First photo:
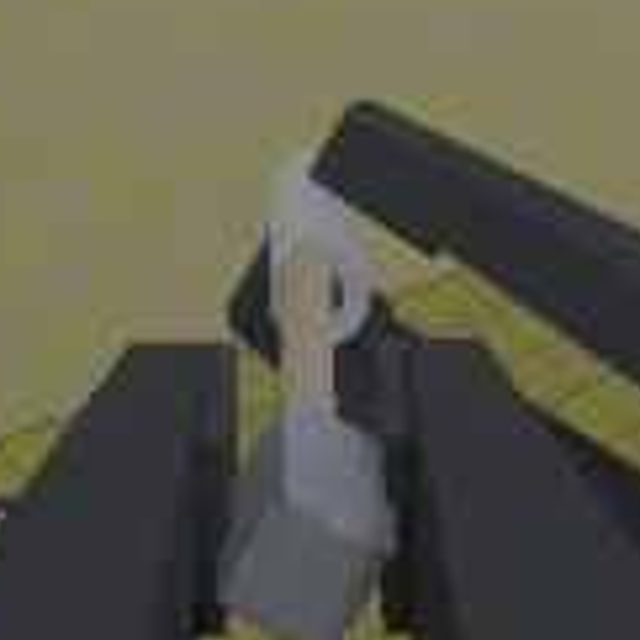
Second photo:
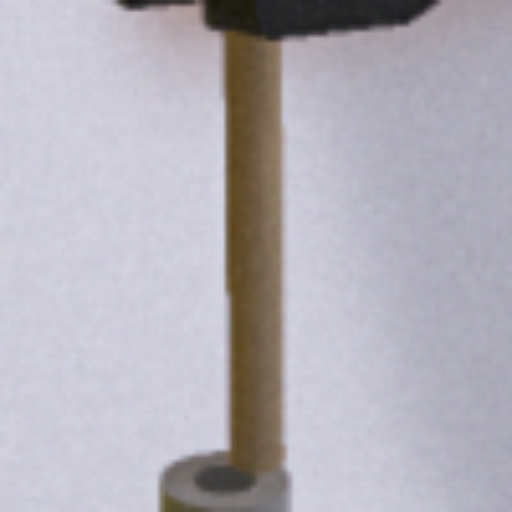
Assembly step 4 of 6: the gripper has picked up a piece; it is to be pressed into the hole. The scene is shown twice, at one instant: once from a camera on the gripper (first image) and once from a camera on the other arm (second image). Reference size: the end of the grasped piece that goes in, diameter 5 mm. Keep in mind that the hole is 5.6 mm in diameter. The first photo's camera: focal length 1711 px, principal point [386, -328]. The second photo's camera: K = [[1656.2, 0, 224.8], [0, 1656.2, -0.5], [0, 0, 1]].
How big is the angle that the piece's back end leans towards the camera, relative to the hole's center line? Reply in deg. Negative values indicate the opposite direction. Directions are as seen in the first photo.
0
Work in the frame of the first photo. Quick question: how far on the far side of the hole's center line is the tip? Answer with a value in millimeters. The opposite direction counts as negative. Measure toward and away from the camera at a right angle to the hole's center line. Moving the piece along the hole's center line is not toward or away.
-4.1
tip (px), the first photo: [308, 261]
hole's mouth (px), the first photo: [319, 296]
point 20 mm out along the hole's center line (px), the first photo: [323, 370]
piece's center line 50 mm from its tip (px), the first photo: [306, 476]
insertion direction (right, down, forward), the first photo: [-0.06, -0.01, 1.00]
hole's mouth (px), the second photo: [225, 479]
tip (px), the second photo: [257, 460]
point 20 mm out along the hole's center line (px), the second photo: [225, 254]
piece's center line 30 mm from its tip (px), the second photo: [253, 125]
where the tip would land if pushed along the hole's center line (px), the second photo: [257, 462]
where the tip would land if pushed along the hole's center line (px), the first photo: [307, 260]
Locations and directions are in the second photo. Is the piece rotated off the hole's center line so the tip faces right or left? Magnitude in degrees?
right, 1°
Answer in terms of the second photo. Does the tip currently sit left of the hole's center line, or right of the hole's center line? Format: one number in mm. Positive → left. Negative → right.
-2.8
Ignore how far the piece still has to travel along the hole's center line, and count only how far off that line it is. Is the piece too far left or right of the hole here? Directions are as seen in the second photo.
right
